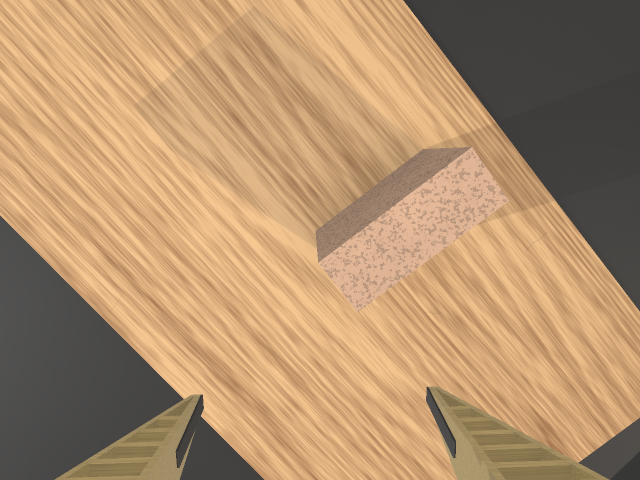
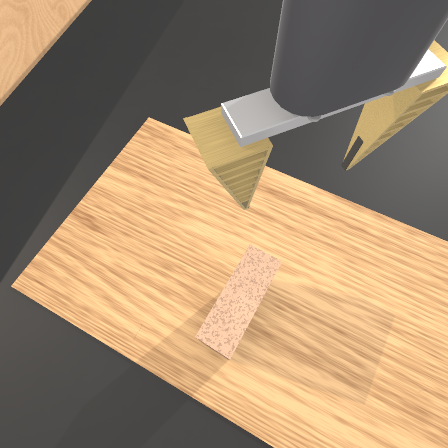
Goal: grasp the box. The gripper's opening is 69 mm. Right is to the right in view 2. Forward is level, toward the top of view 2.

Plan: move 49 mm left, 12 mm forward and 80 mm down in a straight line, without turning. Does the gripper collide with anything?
No
